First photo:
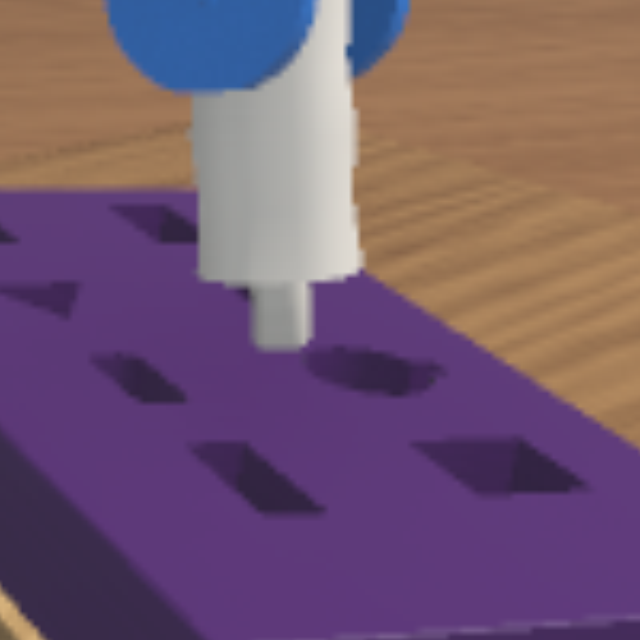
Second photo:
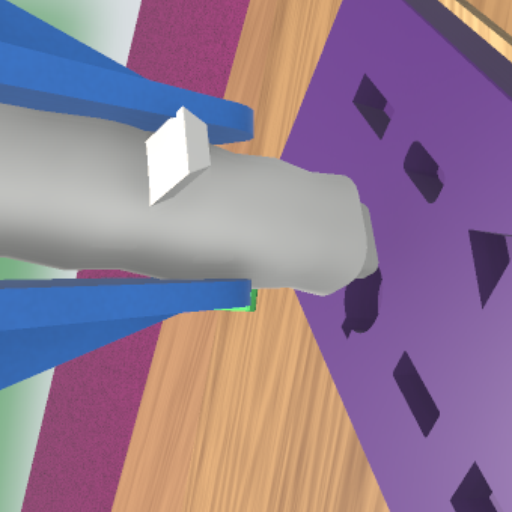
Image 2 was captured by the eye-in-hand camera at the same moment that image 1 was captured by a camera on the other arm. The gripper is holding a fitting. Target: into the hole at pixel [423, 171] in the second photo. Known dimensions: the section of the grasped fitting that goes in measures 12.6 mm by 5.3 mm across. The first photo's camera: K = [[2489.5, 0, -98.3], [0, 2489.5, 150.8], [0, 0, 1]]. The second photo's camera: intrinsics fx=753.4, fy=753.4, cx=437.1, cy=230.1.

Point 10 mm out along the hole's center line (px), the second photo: (369, 159)
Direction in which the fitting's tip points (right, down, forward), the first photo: [0.07, 0.99, 0.15]
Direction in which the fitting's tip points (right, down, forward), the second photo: [0.68, 0.14, 0.72]
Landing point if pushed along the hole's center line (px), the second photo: (386, 244)
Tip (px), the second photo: (363, 241)
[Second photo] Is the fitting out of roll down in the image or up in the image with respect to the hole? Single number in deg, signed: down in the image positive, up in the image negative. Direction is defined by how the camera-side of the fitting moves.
30
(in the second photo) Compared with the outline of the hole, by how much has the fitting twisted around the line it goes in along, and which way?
Clockwise, 30°.
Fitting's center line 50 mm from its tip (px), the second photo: (44, 184)
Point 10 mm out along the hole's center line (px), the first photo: (151, 279)
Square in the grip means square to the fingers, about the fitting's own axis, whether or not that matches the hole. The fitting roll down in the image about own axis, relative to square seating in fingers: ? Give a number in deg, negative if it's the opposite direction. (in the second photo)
-22
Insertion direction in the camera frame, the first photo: [-0.11, 0.96, 0.27]
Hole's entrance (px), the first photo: (138, 378)
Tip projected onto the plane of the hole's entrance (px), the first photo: (275, 375)
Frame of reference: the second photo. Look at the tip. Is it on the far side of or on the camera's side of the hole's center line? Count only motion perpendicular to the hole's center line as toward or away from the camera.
Far side
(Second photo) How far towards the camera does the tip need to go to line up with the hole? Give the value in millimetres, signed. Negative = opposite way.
7.2
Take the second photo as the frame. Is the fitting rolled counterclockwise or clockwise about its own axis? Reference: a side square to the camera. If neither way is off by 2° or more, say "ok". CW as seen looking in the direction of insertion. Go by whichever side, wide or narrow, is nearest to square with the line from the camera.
Counterclockwise
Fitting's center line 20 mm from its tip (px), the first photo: (273, 131)
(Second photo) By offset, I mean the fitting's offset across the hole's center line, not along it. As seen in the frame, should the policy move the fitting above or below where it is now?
Above
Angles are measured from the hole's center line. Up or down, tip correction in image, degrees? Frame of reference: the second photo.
Up 2°
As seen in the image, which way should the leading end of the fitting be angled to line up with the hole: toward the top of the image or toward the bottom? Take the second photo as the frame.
top
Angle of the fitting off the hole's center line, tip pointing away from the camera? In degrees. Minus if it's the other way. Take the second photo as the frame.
12
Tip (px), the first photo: (282, 333)
